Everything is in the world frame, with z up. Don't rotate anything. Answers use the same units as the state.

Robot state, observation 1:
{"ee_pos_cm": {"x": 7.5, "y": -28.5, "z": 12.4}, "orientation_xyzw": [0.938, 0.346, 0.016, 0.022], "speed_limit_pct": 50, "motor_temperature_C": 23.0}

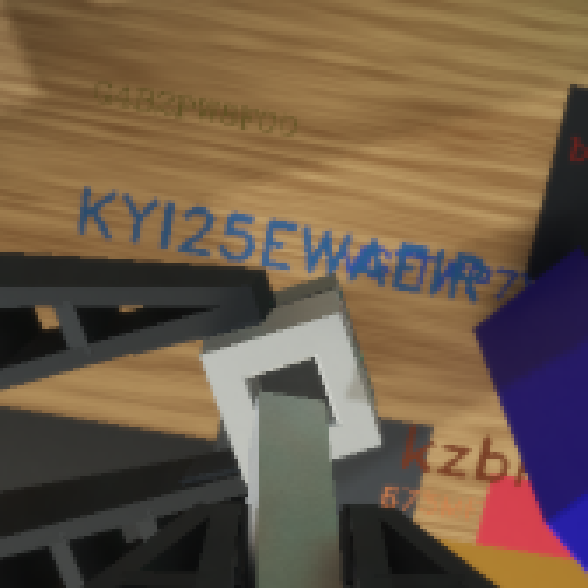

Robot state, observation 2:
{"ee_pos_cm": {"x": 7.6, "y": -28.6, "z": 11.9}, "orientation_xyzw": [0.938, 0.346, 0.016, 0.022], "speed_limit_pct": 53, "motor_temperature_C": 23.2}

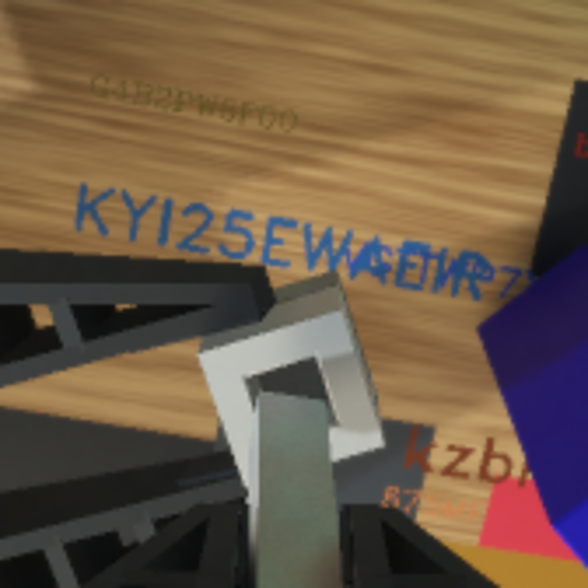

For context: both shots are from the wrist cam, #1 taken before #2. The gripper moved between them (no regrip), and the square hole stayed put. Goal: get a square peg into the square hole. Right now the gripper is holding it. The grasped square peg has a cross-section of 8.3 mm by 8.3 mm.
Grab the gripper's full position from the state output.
{"x": 7.6, "y": -28.6, "z": 11.9}
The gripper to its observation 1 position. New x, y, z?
{"x": 7.5, "y": -28.5, "z": 12.4}
